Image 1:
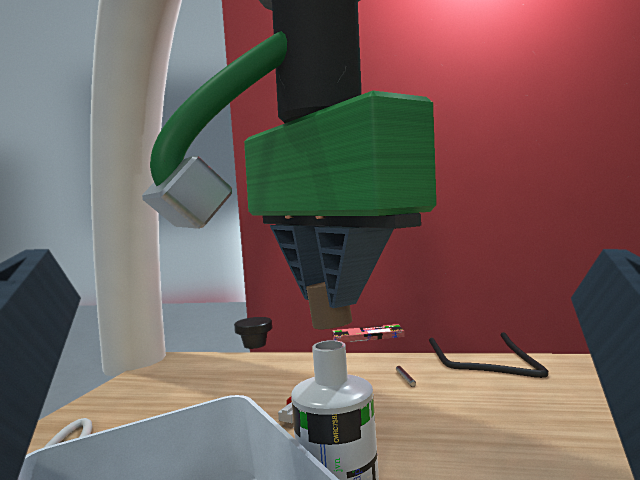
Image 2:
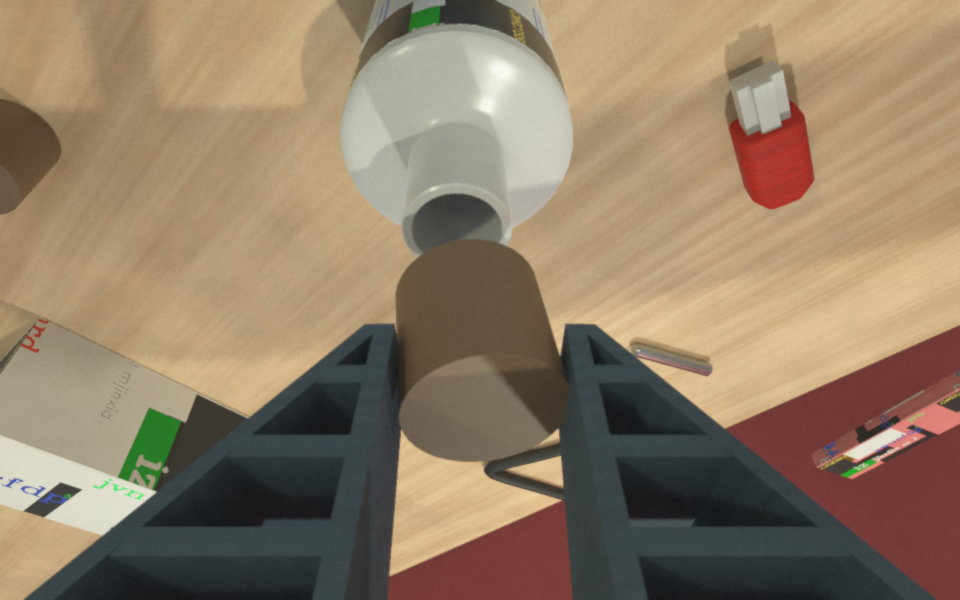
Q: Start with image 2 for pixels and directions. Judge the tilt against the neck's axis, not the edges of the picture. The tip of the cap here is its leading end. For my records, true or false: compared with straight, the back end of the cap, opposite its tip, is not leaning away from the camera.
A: True
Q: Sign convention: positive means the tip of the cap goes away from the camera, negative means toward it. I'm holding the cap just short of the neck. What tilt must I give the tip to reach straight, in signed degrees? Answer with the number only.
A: -3
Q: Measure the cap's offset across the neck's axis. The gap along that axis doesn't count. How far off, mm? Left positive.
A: -1.6 mm
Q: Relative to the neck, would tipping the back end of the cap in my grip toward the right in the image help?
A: No
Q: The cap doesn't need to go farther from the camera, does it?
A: No, it doesn't.
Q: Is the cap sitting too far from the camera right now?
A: Yes
